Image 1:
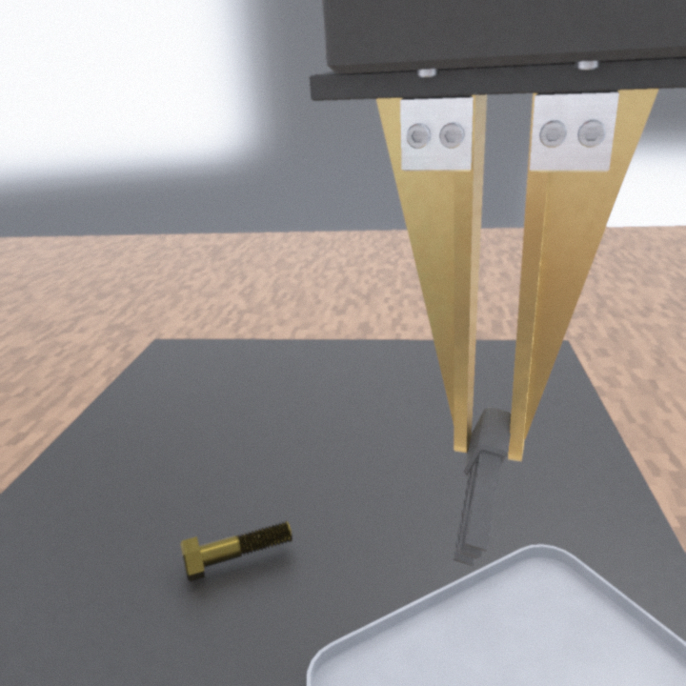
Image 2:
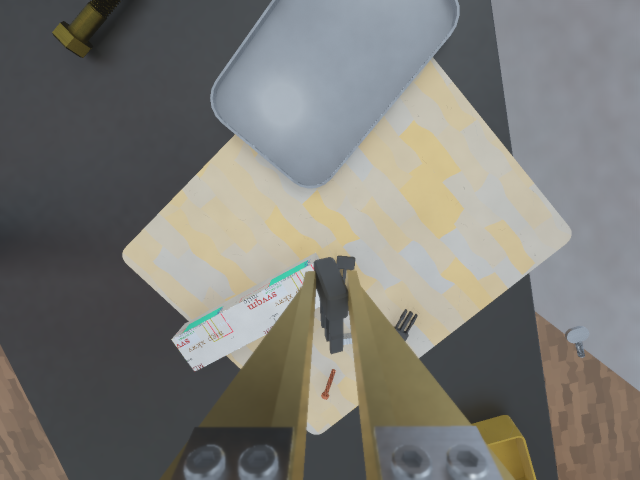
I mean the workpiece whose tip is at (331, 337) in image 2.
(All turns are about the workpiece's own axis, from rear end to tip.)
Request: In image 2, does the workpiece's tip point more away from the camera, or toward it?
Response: Away
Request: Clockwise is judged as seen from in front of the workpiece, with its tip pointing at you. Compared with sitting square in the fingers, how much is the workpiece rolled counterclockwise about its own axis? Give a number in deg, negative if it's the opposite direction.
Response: -16
